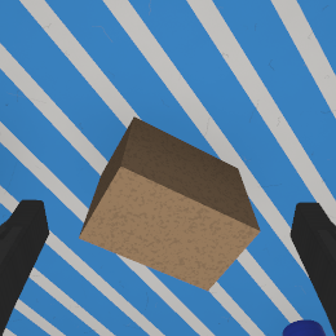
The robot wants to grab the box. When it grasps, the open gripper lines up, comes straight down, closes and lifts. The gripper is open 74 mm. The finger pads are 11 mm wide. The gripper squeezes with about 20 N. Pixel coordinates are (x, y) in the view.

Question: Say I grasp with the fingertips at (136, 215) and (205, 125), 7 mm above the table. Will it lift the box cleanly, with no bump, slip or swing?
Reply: Yes.
